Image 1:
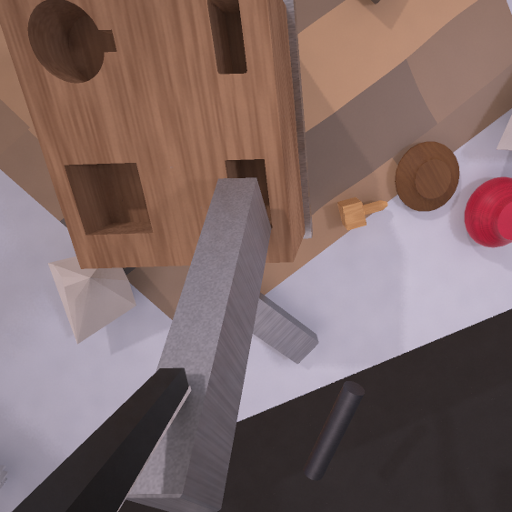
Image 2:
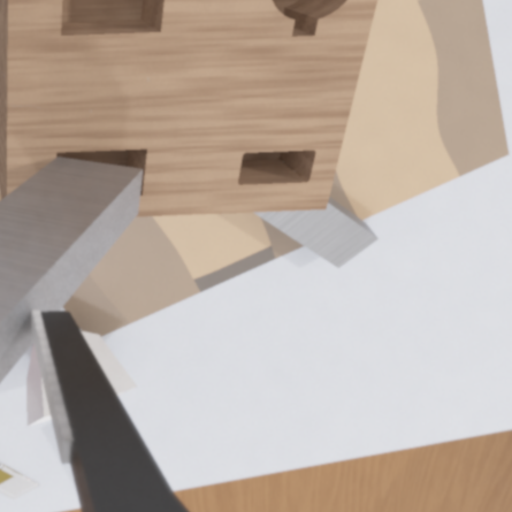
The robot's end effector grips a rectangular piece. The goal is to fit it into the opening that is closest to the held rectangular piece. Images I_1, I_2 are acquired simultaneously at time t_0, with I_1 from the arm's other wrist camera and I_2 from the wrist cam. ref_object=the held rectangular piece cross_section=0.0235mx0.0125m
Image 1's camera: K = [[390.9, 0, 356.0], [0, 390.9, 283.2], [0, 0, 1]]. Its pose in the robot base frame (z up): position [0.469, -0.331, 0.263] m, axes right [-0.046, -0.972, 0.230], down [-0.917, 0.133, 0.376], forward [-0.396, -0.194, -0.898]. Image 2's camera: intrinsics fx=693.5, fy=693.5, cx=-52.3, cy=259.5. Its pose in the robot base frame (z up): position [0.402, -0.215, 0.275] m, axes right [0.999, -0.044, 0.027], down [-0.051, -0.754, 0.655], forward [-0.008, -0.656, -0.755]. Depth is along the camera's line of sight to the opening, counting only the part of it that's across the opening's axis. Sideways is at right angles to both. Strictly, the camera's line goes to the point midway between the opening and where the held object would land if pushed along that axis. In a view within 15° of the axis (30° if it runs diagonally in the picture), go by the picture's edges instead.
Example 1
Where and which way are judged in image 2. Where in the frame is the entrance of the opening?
(100, 174)

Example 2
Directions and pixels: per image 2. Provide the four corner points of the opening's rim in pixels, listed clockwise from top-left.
(56, 152), (147, 149), (142, 195), (54, 199)

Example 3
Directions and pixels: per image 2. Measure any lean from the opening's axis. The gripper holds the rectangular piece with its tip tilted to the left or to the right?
The tip is tilted to the right.

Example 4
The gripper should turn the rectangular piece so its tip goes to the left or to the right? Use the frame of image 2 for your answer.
So the tip goes to the left.

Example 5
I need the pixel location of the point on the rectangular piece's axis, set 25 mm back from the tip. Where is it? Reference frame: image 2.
(64, 216)

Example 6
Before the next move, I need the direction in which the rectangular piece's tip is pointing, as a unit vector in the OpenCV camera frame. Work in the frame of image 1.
[0.00, -0.81, 0.59]

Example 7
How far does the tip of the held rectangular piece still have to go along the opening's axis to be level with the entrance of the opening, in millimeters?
6.0 mm

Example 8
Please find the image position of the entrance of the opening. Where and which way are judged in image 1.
(249, 195)

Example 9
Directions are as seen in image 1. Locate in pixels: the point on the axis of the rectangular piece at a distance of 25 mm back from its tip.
(233, 259)

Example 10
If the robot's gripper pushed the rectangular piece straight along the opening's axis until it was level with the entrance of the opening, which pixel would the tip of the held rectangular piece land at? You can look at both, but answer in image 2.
(93, 176)

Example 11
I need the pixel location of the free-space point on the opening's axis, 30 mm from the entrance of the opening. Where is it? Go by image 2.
(127, 220)

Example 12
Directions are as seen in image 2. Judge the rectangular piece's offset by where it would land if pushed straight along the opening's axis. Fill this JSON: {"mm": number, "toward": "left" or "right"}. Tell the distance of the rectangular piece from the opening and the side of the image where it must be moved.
{"mm": 1.8, "toward": "right"}

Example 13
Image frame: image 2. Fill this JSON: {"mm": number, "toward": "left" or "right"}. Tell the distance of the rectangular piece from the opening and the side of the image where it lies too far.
{"mm": 1.8, "toward": "left"}

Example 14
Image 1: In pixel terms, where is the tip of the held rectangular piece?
(247, 204)

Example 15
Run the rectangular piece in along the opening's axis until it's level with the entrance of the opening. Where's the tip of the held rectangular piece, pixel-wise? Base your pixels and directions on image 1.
(251, 200)

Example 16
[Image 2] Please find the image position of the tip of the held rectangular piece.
(97, 184)

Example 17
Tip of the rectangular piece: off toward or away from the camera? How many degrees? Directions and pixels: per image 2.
Away, 18°

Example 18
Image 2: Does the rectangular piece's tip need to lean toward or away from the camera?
It needs to lean toward the camera.

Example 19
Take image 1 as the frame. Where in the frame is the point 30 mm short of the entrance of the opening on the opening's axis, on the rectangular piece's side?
(224, 214)

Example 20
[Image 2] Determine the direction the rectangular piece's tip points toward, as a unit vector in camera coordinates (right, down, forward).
[0.50, -0.40, 0.77]

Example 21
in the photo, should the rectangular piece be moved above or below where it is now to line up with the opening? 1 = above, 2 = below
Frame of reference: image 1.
1

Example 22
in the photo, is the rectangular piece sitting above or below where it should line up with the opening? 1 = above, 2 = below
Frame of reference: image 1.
2
